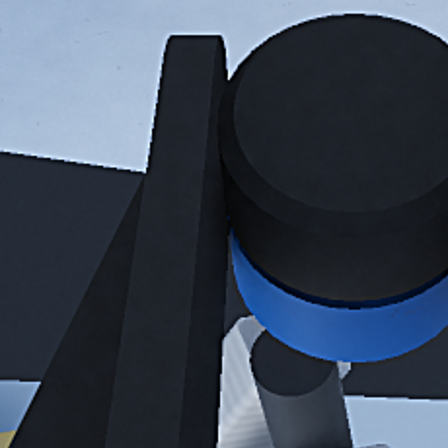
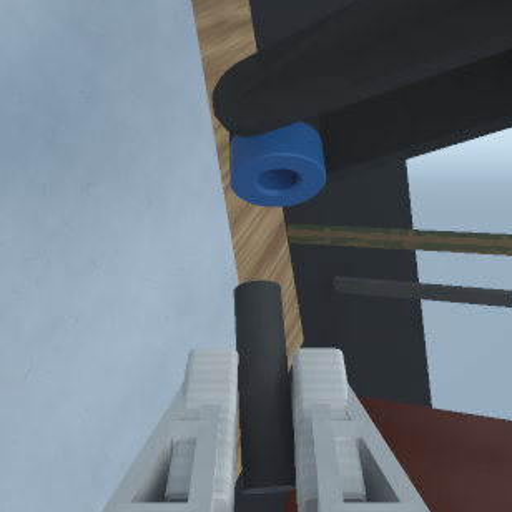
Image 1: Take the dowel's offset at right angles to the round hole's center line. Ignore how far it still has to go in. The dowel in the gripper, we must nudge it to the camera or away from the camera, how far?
To the camera, 4.0 mm.
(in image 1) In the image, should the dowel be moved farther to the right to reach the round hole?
Yes
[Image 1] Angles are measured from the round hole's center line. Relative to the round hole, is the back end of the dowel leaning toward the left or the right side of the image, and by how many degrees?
Toward the right side, 4 degrees
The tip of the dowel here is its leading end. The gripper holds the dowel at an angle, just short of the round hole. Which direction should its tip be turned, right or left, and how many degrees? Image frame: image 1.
Right, 4 degrees
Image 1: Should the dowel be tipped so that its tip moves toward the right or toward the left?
Its tip should move toward the right.
